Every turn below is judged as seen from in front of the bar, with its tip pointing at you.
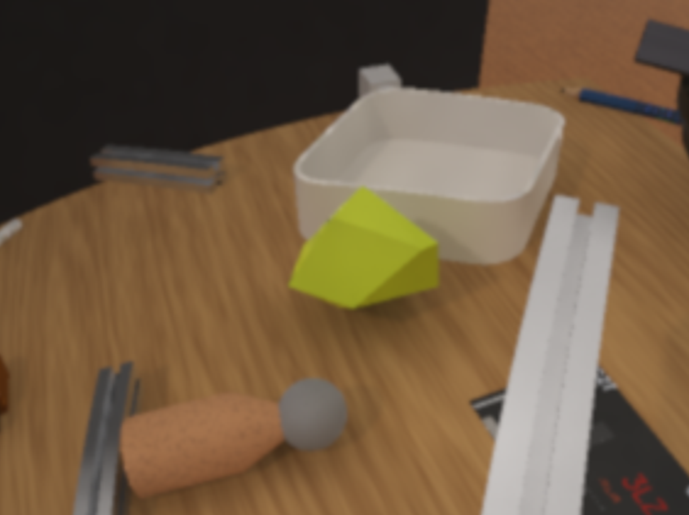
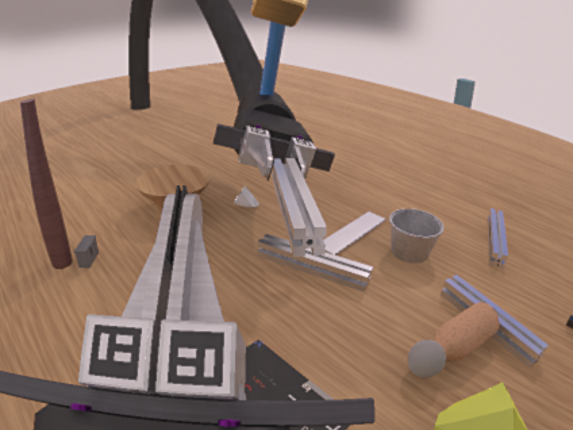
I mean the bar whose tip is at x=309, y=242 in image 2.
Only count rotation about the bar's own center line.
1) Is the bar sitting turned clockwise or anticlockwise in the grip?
anticlockwise
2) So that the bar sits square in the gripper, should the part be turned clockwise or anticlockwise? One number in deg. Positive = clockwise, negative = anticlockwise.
16
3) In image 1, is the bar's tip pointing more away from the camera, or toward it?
away
